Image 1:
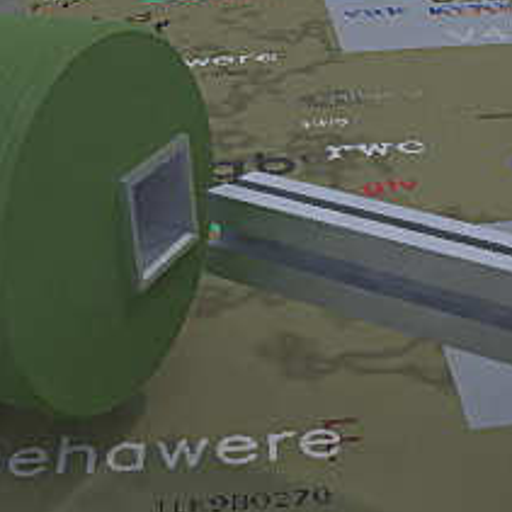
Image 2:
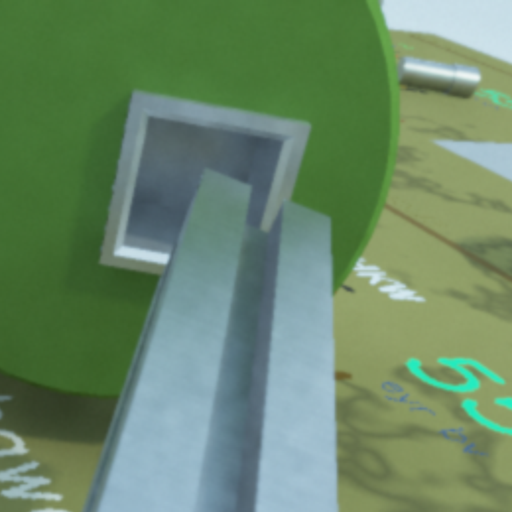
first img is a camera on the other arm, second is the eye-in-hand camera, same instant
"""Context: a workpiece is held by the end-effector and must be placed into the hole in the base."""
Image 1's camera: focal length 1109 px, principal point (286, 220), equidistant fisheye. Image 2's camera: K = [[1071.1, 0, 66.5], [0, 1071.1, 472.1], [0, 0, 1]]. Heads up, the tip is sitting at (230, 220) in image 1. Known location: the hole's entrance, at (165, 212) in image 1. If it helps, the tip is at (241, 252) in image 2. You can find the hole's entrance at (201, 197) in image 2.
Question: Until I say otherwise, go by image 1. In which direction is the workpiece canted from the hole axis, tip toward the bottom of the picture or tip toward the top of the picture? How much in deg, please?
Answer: Up, 5°

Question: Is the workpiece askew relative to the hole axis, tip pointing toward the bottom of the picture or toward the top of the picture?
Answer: Up

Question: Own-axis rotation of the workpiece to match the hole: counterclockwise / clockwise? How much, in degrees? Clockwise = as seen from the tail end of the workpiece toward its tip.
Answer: Counterclockwise, 9°

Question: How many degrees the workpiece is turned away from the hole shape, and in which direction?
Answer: 9° clockwise

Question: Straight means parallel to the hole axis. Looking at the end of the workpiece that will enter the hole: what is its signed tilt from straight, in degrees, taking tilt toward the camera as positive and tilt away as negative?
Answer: -6°

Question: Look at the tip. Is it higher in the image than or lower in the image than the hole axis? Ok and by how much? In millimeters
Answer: 0 mm

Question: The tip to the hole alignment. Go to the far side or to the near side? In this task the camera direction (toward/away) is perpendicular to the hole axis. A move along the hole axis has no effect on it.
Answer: Near side
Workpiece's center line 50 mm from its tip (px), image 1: (491, 292)
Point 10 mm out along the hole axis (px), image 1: (214, 220)
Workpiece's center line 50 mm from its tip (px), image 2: (201, 480)
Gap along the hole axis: 10 mm
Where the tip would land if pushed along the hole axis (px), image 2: (234, 221)
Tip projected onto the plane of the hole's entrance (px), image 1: (179, 212)

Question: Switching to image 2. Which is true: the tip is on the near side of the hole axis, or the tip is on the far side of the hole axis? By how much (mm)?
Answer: Far side, 4 mm

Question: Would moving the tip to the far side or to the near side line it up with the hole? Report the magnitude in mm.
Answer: Near side, 4 mm
